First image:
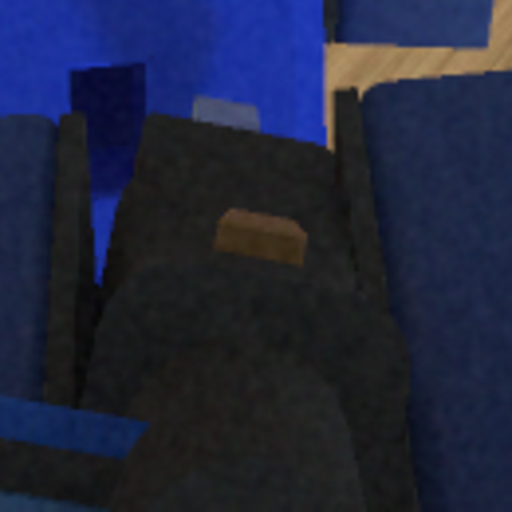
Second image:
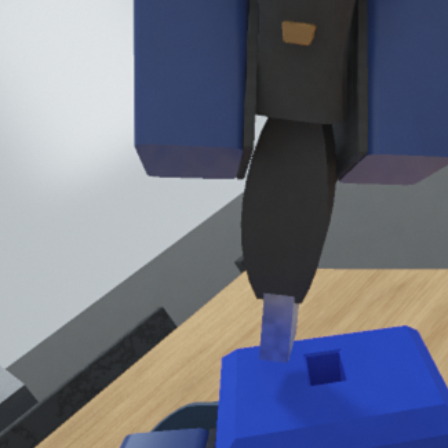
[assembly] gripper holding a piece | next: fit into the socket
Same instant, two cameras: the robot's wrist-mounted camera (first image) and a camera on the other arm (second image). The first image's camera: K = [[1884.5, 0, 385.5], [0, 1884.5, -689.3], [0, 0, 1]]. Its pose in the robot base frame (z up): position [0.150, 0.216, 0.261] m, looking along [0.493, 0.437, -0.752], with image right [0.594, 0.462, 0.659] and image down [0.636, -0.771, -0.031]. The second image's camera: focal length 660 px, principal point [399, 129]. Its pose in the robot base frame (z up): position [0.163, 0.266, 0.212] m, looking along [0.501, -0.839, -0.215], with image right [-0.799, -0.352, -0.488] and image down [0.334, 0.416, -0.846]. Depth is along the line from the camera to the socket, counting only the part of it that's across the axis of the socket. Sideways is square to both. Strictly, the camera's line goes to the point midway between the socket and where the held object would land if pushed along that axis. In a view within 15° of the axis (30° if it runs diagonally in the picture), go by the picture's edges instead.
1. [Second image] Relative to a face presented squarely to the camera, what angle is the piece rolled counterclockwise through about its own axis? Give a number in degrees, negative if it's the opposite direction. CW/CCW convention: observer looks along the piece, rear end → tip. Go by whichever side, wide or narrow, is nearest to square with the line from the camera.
-8

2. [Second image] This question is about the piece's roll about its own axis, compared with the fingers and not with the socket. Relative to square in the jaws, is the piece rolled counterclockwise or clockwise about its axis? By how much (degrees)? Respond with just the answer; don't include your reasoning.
15° clockwise

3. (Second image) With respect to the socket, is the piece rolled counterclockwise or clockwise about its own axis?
Clockwise

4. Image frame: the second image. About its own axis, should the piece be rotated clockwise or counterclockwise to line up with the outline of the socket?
Counterclockwise
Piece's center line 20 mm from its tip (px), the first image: [220, 268]
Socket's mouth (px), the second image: [325, 366]
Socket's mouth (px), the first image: [109, 130]
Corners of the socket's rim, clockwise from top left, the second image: [305, 355], [339, 350], [346, 379], [310, 384]
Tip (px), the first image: [214, 155]
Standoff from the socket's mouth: 2.6 mm
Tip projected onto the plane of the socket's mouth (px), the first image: [207, 138]
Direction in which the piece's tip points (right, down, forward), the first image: [-0.10, 0.21, 0.97]
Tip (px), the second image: [278, 347]
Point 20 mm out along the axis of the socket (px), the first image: [156, 285]

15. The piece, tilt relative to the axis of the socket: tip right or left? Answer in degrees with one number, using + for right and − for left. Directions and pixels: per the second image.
-8
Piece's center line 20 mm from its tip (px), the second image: [293, 176]
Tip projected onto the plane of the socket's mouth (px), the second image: [279, 369]

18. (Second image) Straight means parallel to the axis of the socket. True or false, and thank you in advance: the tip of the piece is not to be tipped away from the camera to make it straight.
True

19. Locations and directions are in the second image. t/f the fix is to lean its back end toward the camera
false

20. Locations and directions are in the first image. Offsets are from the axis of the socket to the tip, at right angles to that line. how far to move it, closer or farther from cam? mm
closer, 2.6 mm
